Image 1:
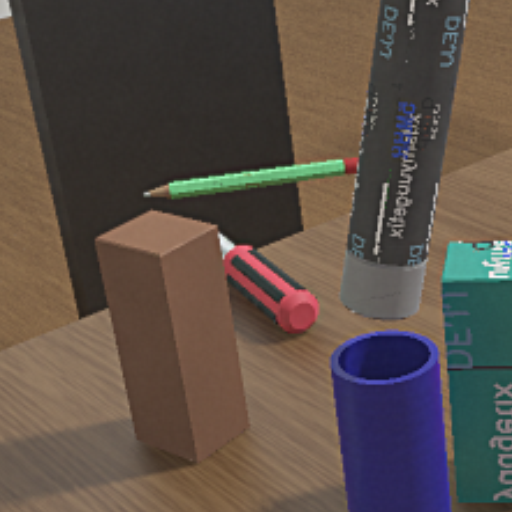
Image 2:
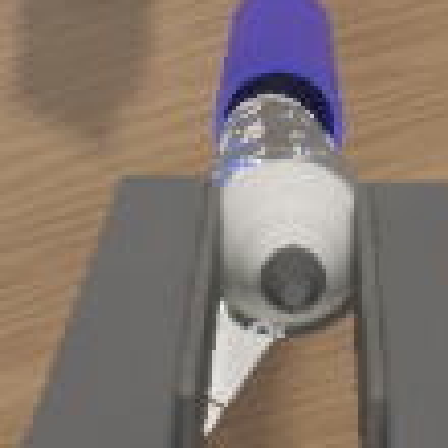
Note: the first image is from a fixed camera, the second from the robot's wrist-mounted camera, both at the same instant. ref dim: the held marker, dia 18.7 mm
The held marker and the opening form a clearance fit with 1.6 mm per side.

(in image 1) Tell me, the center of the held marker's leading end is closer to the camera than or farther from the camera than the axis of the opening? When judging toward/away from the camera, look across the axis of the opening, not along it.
Farther
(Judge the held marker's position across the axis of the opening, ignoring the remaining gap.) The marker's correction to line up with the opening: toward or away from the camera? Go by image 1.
Toward
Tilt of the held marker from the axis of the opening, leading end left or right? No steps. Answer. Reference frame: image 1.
Left
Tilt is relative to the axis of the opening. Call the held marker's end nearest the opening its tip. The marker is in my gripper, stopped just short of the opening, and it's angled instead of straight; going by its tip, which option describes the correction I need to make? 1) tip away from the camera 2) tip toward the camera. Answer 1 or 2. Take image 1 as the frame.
1
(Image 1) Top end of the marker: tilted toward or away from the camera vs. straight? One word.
away
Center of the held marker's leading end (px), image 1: (378, 305)
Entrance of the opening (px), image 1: (384, 356)
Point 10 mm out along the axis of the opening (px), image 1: (380, 319)
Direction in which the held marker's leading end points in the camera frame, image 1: [-0.15, 0.91, 0.40]
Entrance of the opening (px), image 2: (278, 125)
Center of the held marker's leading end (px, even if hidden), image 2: (270, 144)
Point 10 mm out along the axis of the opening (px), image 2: (278, 141)
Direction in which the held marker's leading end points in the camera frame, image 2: [-0.02, -0.03, 1.00]
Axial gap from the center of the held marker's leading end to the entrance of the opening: 12.9 mm
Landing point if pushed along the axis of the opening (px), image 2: (271, 123)
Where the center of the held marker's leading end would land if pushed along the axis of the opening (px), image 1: (383, 353)
